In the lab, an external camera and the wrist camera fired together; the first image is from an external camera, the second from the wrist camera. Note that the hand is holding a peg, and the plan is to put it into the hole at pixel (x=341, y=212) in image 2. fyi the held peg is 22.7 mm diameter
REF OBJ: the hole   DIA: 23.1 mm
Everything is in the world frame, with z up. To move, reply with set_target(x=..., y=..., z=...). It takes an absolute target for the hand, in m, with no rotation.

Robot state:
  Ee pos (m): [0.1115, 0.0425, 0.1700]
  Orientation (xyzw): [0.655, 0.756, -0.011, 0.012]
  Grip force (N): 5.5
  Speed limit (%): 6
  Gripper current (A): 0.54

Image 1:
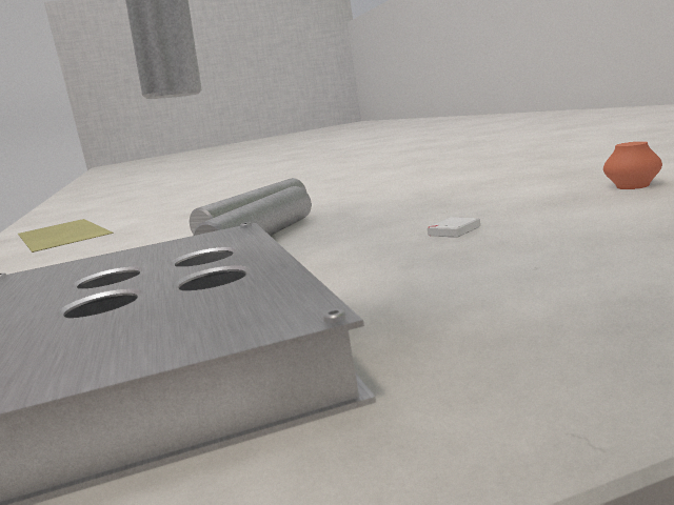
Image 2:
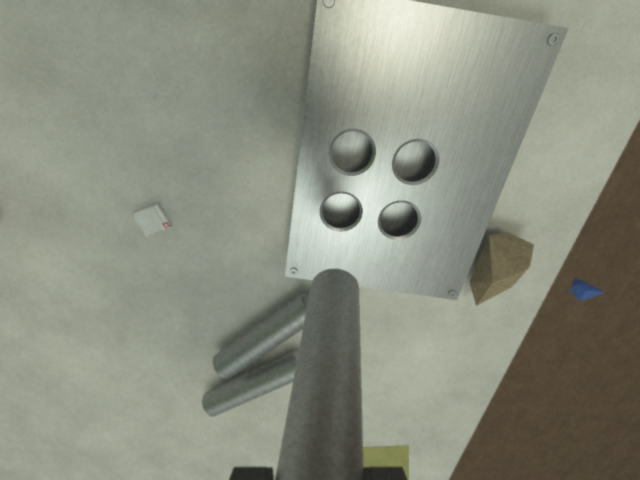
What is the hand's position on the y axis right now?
0.0425 m

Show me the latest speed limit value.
6%
